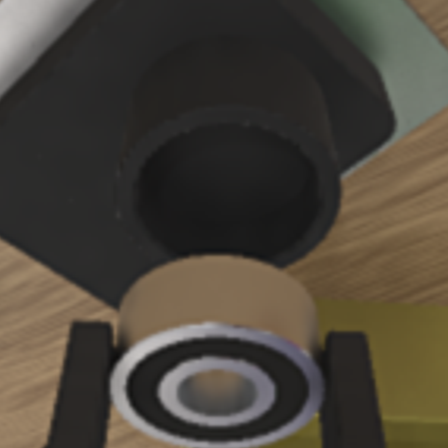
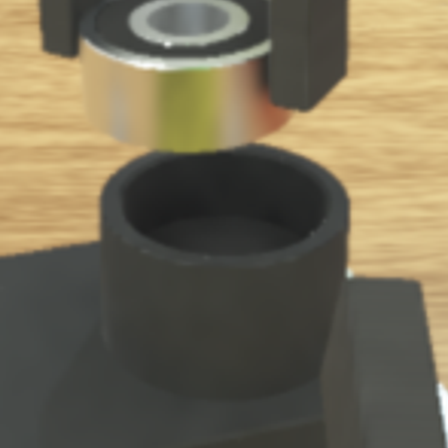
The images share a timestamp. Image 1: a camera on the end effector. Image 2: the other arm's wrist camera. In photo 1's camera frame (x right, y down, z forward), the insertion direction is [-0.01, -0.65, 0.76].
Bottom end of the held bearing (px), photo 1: [218, 325]
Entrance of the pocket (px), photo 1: [228, 202]
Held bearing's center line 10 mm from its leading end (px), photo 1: [217, 365]
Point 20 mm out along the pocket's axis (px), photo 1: [229, 266]
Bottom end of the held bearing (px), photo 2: [190, 99]
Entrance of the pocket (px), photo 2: [224, 198]
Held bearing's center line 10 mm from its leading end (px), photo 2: [189, 51]
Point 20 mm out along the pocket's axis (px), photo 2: [225, 109]
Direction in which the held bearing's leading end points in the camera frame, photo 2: [0.04, 0.91, 0.41]
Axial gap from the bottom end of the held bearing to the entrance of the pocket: 26.3 mm
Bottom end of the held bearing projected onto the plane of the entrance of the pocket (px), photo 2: [190, 219]
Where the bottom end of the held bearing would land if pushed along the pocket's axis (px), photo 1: [217, 237]

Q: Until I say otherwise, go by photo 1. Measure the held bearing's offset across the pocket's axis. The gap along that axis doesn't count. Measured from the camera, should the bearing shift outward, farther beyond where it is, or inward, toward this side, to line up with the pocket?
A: Inward
